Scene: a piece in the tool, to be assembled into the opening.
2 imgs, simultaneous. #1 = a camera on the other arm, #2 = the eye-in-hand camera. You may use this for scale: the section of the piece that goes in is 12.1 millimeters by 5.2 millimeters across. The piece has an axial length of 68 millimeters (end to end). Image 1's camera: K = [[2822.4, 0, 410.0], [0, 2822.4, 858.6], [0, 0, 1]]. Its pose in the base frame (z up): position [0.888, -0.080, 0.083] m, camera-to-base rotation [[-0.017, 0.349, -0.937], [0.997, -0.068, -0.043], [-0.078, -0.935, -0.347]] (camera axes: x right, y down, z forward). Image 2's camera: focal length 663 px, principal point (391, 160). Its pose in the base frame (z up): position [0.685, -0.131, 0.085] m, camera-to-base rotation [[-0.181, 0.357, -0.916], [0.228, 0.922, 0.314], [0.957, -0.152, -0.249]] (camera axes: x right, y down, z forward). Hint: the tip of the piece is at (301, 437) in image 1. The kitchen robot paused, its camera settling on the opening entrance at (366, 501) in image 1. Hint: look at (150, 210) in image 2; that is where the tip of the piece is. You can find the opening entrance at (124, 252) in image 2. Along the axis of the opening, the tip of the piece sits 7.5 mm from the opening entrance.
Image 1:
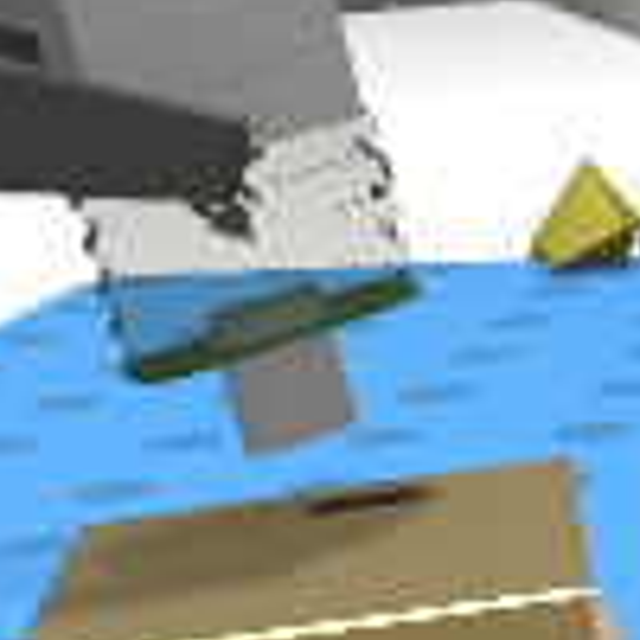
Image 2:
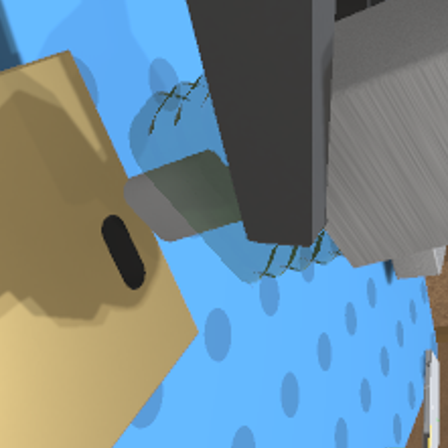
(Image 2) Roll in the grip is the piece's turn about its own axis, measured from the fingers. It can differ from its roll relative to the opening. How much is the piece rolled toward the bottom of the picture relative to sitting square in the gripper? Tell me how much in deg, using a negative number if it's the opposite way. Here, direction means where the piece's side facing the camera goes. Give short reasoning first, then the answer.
Across its tip, its midline runs from (126, 183) to (174, 235)
Square in the fingers, that would run from (132, 177) to (168, 242)
So it's rolled about 17° toward the bottom of the picture
Final answer: 17

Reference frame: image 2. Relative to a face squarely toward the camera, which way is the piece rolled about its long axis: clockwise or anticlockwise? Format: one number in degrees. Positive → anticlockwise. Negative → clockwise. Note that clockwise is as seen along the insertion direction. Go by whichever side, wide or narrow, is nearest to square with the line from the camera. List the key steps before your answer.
Across its tip, its midline runs from (126, 183) to (174, 235)
Square to the camera, that would run from (138, 174) to (163, 246)
So it's rolled about 31° anticlockwise
Final answer: 31

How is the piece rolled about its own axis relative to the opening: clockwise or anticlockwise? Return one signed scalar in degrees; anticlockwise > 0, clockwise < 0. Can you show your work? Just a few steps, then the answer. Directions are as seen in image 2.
Across its tip, its midline runs from (126, 183) to (174, 235)
Matched to the opening, that would run from (132, 177) to (168, 242)
So it's rolled about 18° anticlockwise
Final answer: 18

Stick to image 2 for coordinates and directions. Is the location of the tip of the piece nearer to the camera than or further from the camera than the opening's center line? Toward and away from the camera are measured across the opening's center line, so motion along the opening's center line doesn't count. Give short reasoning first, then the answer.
Image 2: tip at (150, 210), opening at (124, 252)
Image 1: tip at (301, 437), opening at (366, 501)
Let g be the gap along the axis, d the offset away from image 2's camera, and s the offset downward in image 2
s ≈ -5.4 mm
In image 2 it looks 4.8 mm out along the axis: 0.78 g + 0.62 d + 0.02 s = 4.8
In image 1 it looks 7.5 mm out along the axis: 0.98 g + 0.2 d - 0.09 s = 7.5
Solving: g = 7.5 mm, d = -1.5 mm
Final answer: nearer

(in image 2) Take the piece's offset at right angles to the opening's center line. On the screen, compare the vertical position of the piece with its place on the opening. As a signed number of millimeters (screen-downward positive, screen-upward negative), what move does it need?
+5.4 mm

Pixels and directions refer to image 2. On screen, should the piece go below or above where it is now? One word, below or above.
below

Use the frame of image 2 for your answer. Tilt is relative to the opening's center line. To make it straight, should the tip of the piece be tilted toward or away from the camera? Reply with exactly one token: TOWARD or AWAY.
TOWARD

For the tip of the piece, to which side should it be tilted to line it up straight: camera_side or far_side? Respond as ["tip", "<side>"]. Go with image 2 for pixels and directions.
["tip", "camera_side"]

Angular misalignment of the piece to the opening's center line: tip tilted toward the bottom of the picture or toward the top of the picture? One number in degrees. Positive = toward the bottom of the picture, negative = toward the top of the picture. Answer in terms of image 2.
4

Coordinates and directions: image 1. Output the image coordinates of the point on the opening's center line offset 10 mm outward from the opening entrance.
(351, 406)

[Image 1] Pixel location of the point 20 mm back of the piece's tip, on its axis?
(248, 249)

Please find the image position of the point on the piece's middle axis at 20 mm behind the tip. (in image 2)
(257, 174)

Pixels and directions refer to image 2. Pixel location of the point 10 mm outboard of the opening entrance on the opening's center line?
(178, 240)

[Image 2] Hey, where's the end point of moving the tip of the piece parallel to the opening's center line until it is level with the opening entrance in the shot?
(110, 219)

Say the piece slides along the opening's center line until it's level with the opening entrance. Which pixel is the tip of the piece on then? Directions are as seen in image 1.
(313, 508)

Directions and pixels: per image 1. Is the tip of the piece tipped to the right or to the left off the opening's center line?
right

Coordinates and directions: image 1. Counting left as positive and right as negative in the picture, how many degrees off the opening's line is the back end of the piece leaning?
6°

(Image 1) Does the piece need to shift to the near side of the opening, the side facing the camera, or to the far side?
near

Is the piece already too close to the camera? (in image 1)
No
